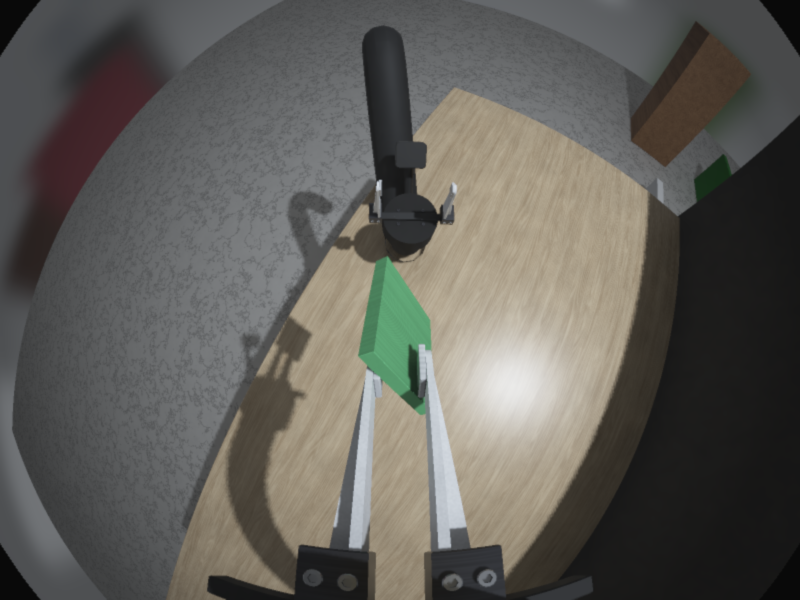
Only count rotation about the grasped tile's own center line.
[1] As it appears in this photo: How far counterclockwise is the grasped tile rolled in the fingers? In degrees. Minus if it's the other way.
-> +29
